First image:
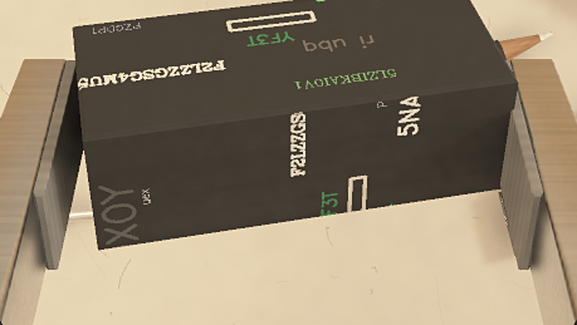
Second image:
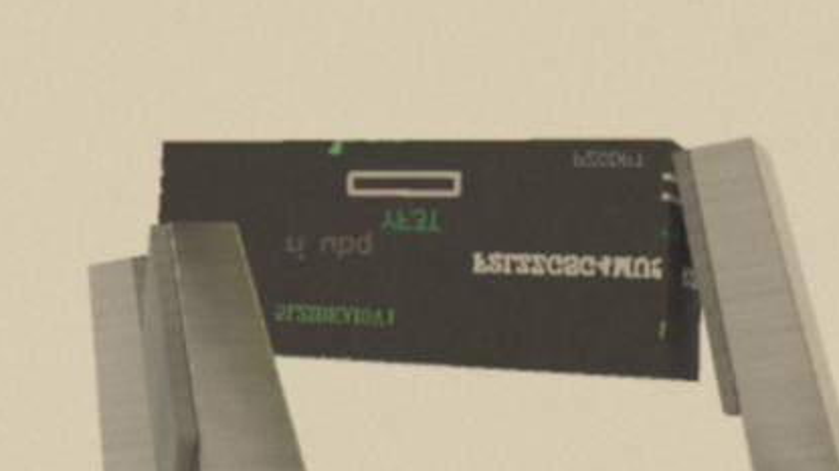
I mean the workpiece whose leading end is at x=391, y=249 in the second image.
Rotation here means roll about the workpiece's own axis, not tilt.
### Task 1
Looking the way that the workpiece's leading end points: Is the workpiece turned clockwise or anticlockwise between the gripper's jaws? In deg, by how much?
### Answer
12° anticlockwise

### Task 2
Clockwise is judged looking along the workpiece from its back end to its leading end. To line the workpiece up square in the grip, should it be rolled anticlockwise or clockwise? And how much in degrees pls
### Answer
12° clockwise
